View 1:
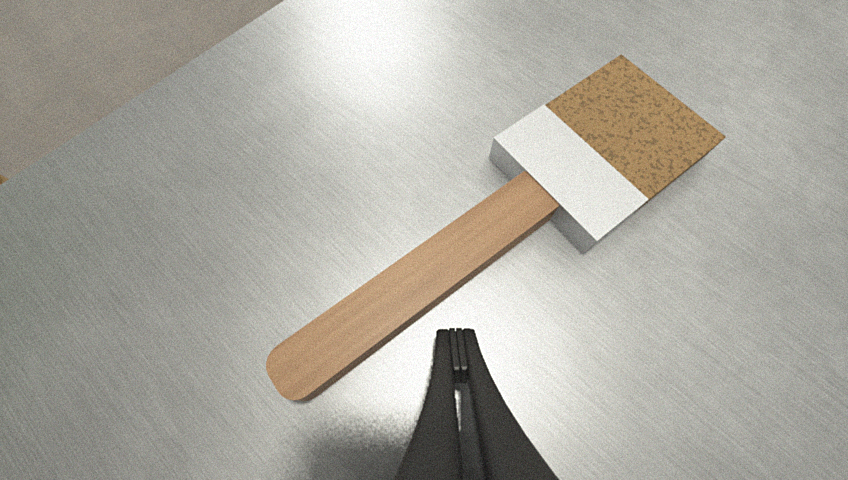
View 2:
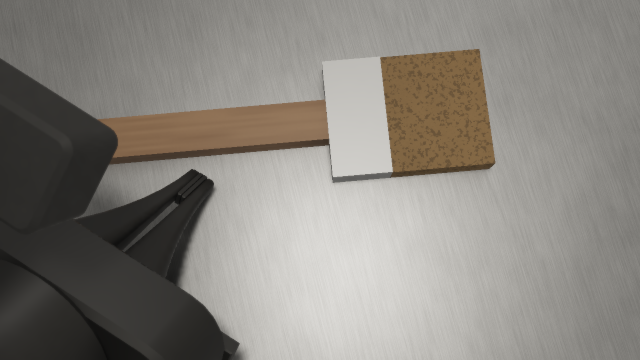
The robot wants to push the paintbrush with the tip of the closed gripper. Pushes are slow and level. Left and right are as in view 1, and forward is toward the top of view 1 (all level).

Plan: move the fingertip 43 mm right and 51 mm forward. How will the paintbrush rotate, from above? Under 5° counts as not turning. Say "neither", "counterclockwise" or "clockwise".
neither

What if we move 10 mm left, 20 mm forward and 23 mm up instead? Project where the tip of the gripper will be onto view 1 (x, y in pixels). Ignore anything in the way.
(422, 248)
